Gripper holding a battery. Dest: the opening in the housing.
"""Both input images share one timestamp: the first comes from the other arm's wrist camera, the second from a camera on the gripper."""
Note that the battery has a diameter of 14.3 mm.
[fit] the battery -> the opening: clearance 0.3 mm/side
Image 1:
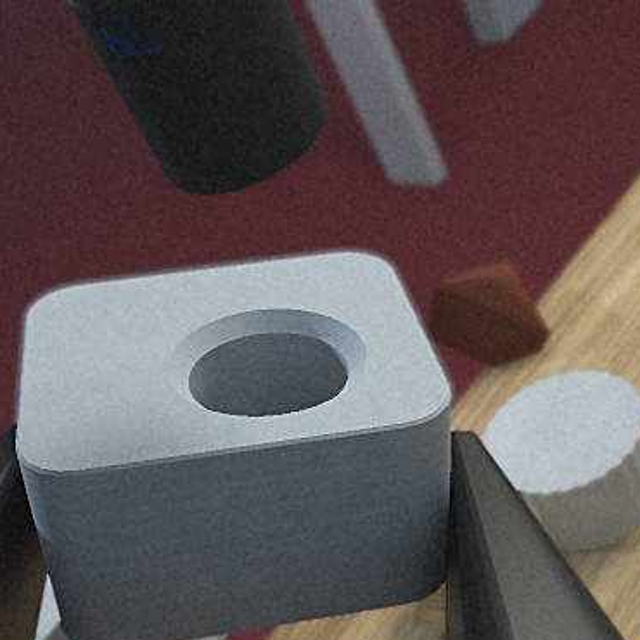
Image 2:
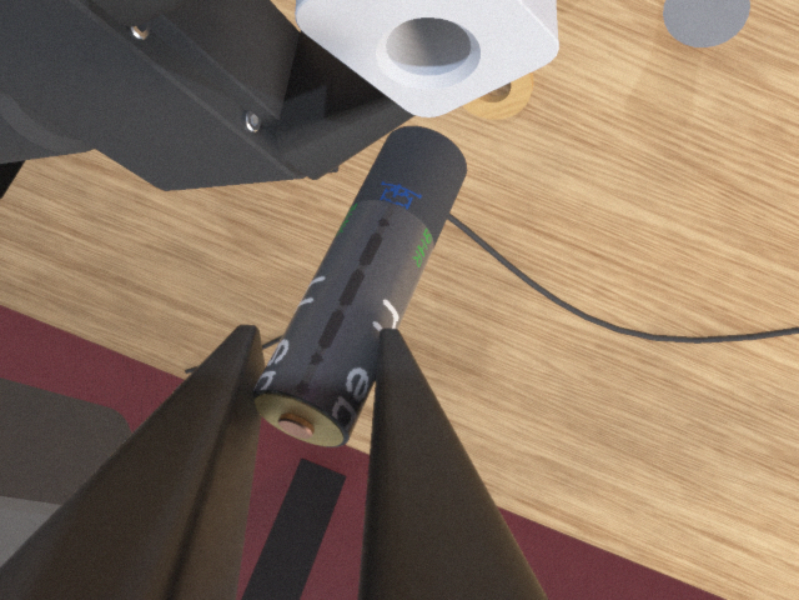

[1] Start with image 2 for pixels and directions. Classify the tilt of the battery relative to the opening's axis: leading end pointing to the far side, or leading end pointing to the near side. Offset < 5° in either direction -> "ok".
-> Far side

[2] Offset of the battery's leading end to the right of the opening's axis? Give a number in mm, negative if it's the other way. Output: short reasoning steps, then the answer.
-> Leading end at (426, 157), opening at (428, 55)
Gap along the axis ≈ 20.9 mm
Pushed straight in, it lands at (428, 55)
Its miss has a component of 0.0 px left
Scale that way ≈ 5.77 px/mm
Offset = 0.0 / 5.77 = 0.0 mm
Answer: 0.0

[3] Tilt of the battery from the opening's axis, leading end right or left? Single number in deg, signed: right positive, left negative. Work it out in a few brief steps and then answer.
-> Leading end at (426, 157)
50 mm back along its center line: (298, 421)
If it were straight, that would be at (420, 461)
The difference has a component of 120.4 px left
At about 7.37 px/mm, that's 120.4 / 7.37 = 16.3 mm
Its tail end leans asin(16.3 / 50) = 19° that way, so its leading end points right
Answer: 19
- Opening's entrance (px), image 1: (267, 358)
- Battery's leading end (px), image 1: (246, 138)
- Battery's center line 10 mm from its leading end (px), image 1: (194, 31)
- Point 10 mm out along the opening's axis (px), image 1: (257, 260)
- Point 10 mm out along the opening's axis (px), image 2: (427, 102)
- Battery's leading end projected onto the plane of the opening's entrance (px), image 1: (267, 358)
